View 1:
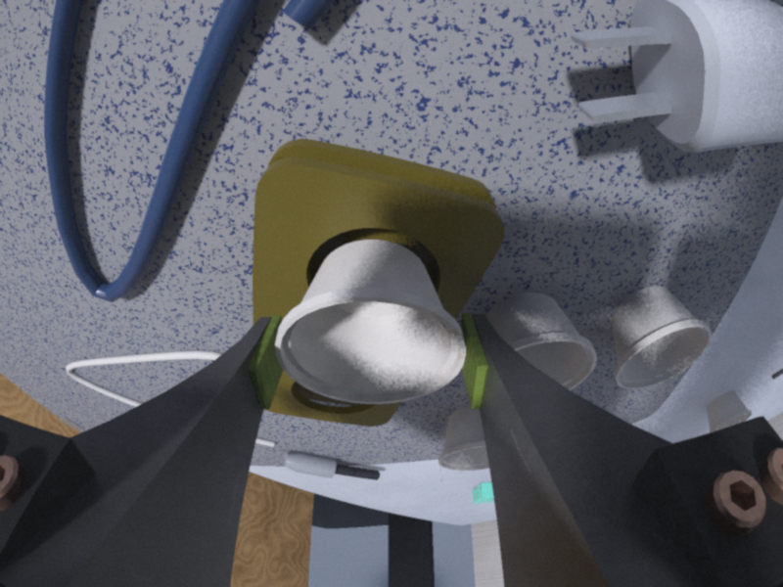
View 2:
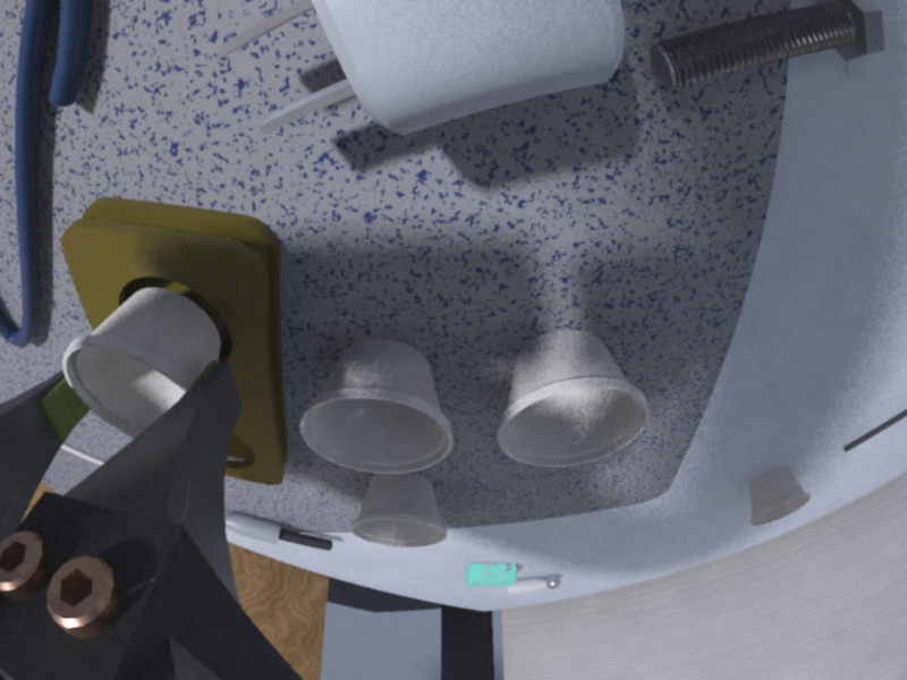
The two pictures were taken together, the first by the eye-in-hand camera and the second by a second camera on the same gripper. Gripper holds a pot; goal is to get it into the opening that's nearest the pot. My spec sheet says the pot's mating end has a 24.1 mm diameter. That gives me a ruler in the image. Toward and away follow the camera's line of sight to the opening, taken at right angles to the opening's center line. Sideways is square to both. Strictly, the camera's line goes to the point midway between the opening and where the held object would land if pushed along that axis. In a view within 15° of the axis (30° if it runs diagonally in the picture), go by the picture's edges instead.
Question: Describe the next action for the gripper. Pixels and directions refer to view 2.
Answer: It's lined up and straight, so slide it straight in.
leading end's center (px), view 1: [373, 282]
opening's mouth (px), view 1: [373, 281]
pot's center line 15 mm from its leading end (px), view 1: [370, 336]
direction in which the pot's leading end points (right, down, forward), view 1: [0.00, -0.73, 0.68]
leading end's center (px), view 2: [172, 328]
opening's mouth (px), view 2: [173, 328]
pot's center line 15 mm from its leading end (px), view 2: [145, 381]
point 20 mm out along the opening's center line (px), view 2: [137, 400]
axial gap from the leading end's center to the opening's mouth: 0.1 mm
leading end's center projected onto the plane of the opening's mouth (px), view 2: [173, 328]
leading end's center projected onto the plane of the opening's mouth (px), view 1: [373, 281]
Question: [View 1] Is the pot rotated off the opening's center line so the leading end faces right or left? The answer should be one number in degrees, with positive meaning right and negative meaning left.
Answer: 0
